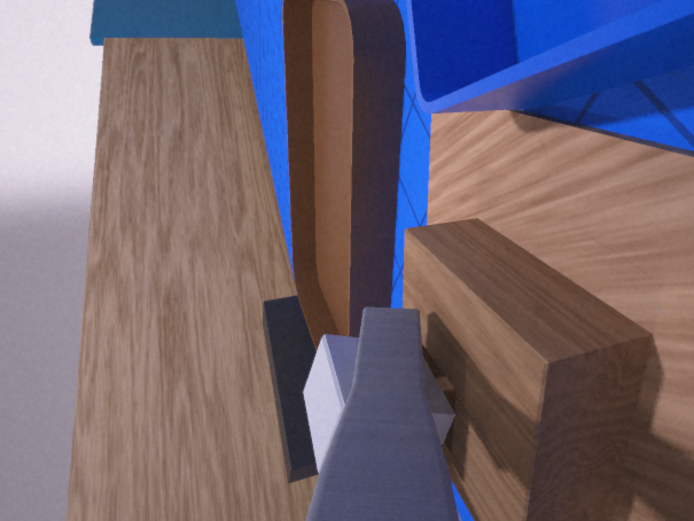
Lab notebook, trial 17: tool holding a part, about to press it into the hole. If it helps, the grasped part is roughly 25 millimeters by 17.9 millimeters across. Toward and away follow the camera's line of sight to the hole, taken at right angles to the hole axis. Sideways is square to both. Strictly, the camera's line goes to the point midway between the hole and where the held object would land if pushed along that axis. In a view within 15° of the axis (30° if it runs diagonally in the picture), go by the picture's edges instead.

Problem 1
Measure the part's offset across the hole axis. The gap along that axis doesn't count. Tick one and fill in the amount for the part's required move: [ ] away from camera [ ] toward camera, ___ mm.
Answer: Away from camera, 2.4 mm
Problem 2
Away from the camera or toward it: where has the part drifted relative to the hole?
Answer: Toward it
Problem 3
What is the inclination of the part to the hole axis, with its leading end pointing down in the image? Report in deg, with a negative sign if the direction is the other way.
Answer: 15
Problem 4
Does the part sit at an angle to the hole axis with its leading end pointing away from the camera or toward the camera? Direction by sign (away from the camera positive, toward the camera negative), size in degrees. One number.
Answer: 11
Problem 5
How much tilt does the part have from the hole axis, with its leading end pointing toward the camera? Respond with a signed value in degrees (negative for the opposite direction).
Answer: -11
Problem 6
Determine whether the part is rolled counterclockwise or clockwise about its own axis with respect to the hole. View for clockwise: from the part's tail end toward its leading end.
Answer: Clockwise
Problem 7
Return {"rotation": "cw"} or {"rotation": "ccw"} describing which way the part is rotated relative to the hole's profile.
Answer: {"rotation": "cw"}
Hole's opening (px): [429, 386]
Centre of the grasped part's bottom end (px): [424, 405]
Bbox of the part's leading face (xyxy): [398, 348, 455, 471]
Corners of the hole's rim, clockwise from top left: [410, 326], [456, 390], [451, 454], [408, 383]
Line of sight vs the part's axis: 61 deg
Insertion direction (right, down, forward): [0.94, -0.11, 0.34]
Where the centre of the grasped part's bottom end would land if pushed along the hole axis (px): [437, 402]
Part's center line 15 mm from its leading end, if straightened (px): [367, 421]
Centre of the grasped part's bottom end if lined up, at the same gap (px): [416, 389]
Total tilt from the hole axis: 19 deg
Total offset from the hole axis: 4.7 mm
